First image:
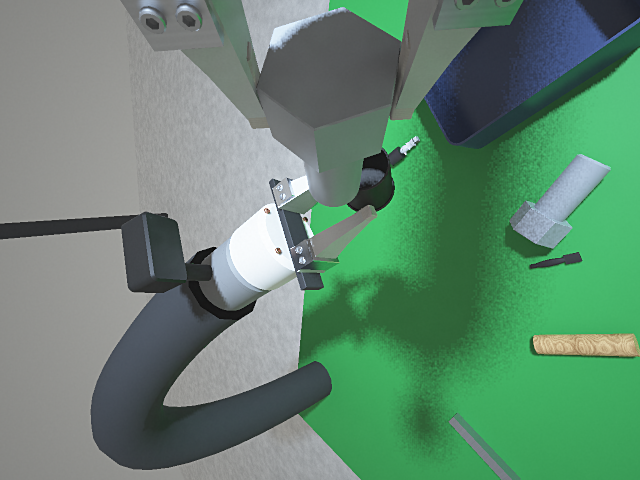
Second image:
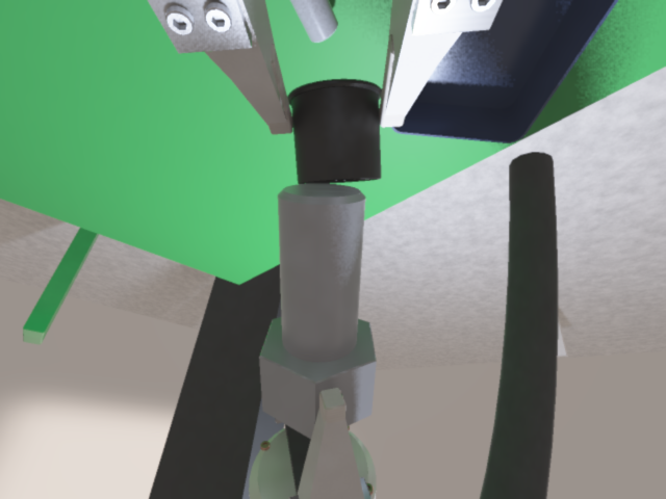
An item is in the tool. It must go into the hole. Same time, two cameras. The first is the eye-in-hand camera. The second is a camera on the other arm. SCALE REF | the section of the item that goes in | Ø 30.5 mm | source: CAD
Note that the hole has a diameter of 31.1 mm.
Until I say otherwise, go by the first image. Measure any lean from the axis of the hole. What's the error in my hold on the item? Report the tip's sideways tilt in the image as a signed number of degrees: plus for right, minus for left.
-10.6°
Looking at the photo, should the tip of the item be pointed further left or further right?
It should be pointed further right.
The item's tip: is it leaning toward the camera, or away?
away
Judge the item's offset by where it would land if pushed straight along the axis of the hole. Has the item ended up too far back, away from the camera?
No
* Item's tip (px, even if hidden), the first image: (334, 184)
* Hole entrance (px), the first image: (361, 165)
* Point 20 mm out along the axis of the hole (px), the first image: (356, 146)
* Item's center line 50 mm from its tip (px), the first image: (332, 134)
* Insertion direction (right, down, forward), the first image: [0.26, 0.29, 0.92]
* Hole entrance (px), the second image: (339, 181)
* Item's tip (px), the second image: (322, 189)
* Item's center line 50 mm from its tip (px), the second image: (320, 314)
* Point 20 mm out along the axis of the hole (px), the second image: (342, 231)
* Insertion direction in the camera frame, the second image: [-0.06, -0.98, -0.17]
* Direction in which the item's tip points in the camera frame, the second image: [0.03, -0.94, -0.35]
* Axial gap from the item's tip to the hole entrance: 2.8 mm
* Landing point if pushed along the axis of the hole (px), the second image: (321, 181)
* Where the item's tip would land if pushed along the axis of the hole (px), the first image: (335, 186)
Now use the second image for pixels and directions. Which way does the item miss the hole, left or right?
left
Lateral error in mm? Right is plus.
-6.6 mm
